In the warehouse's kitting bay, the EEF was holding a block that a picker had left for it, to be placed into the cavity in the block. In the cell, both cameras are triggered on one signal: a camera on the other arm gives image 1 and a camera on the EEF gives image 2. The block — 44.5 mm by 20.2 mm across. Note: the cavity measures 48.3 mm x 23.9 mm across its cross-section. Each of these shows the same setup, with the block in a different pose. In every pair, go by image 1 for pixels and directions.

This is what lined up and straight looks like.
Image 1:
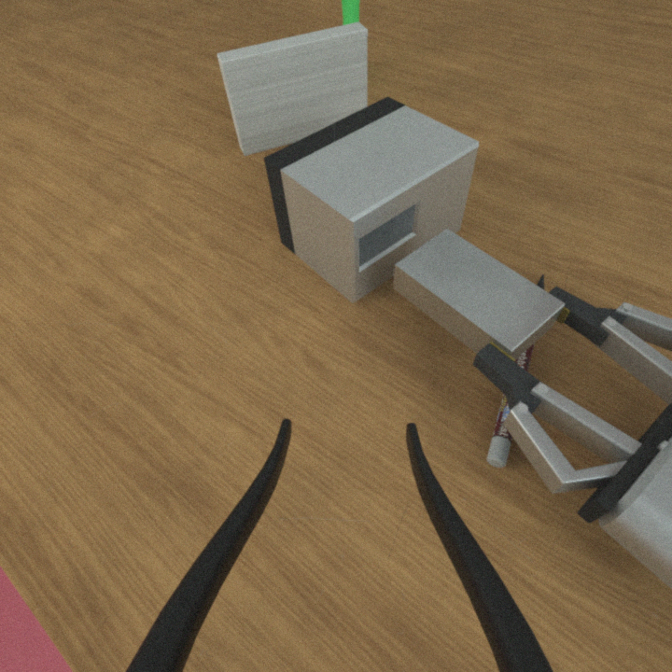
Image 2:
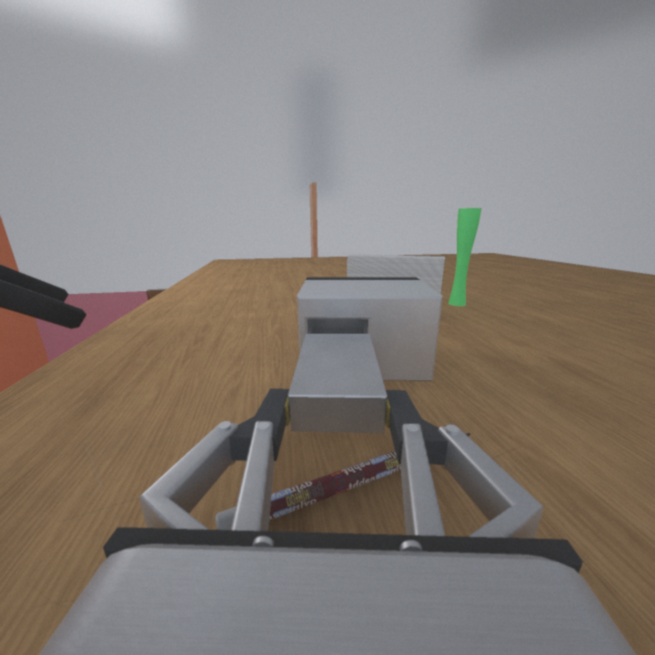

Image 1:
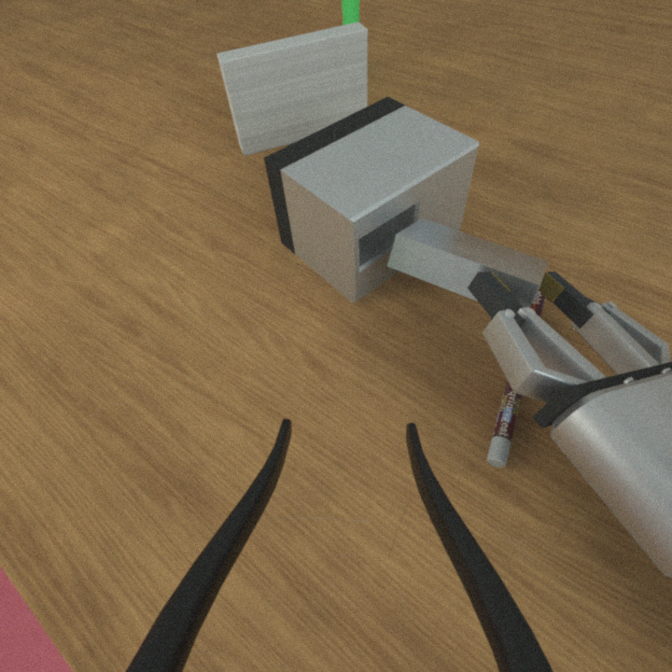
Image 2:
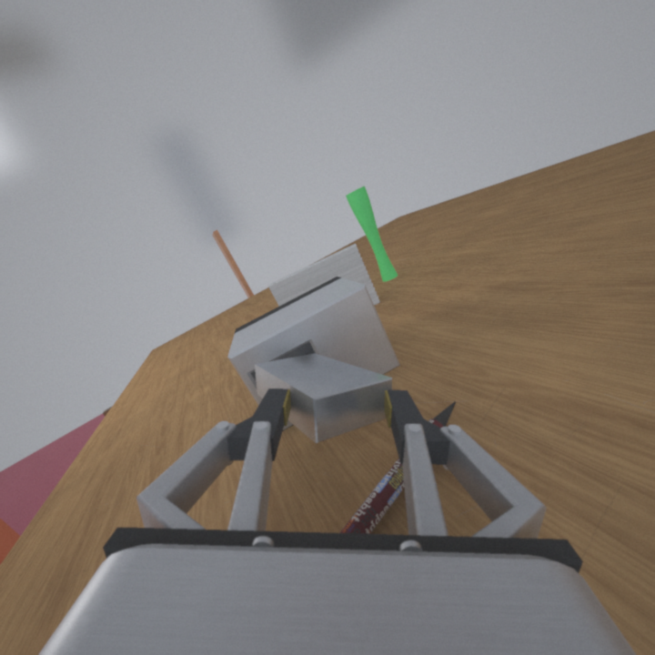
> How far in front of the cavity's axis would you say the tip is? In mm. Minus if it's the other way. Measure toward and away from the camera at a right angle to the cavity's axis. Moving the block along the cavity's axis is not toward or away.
+3.3
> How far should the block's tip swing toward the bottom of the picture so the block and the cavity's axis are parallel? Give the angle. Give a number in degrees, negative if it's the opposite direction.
-14.1
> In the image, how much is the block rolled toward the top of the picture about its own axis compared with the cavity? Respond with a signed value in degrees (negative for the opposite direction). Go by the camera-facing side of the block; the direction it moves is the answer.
+25.0
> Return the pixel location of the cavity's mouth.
x=389, y=236

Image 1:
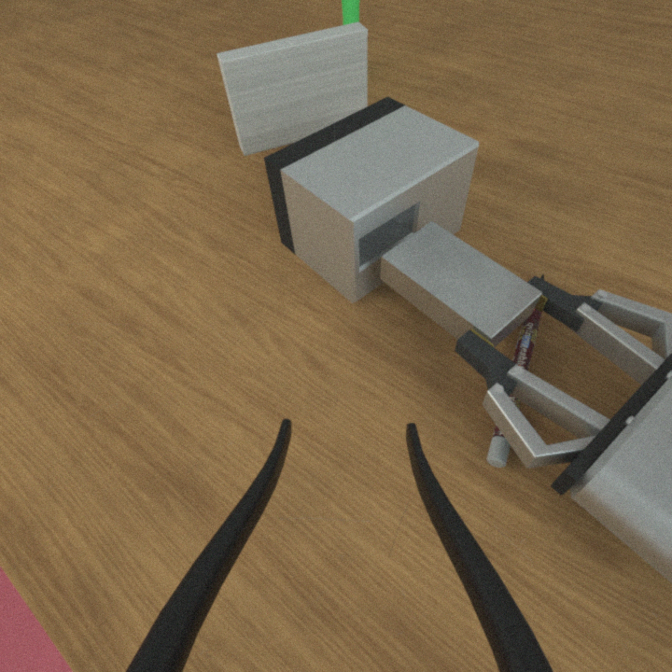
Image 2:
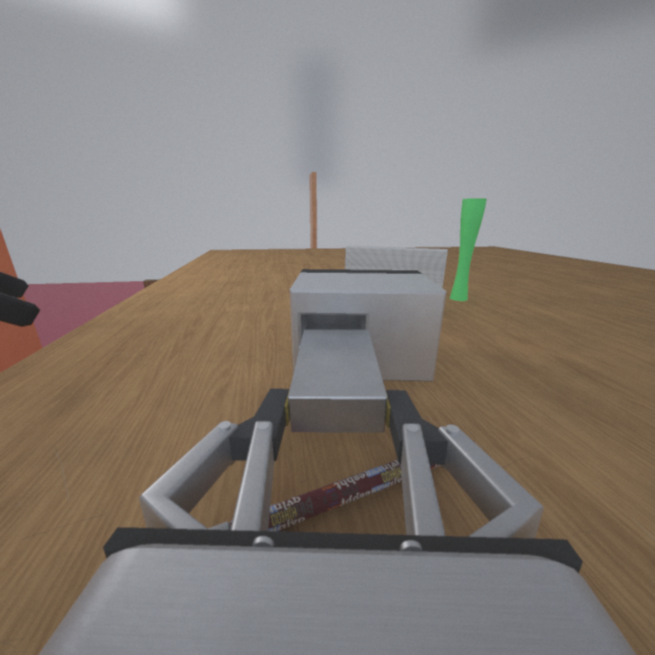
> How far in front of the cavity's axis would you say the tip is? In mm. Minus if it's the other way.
-4.6
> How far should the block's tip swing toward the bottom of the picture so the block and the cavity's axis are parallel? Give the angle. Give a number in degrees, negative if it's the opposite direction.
+0.1
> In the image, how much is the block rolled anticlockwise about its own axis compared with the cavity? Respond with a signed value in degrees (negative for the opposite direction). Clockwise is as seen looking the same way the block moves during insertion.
+0.7
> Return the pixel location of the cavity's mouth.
x=389, y=236

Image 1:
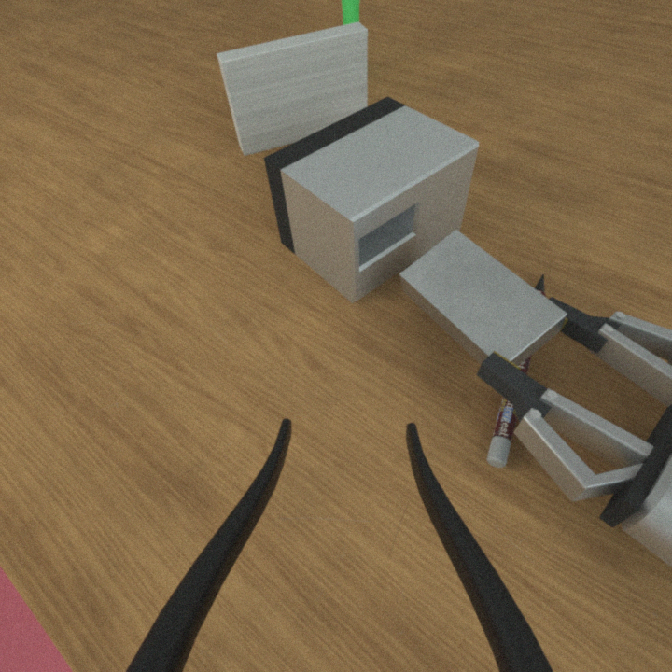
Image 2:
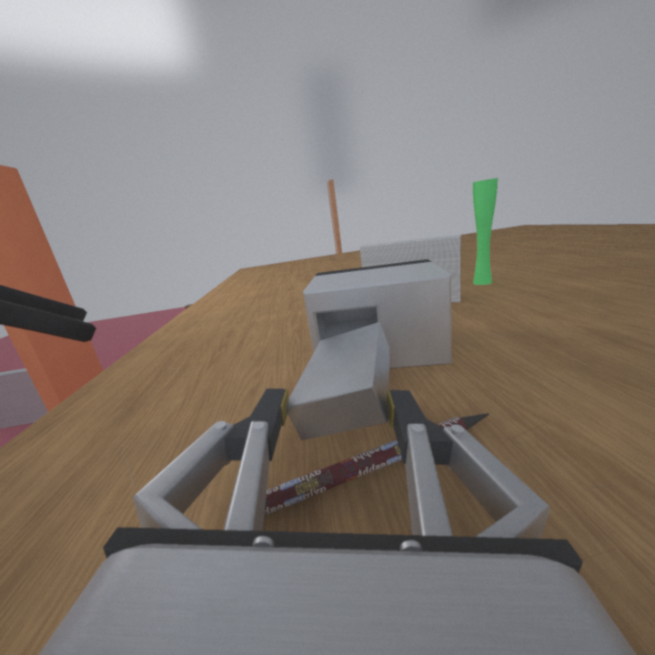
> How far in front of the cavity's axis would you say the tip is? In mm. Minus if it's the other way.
-6.8
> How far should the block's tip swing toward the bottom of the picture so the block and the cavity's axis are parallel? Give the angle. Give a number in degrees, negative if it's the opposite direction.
+4.5
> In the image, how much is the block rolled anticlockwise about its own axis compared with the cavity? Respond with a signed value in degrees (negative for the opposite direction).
+14.6
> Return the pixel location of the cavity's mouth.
x=389, y=236
